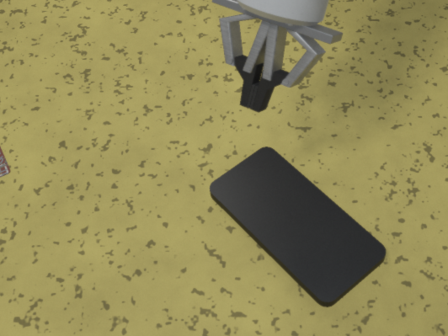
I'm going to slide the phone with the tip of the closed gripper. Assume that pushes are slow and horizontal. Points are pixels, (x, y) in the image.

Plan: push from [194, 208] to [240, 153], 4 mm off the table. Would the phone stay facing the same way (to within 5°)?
No.
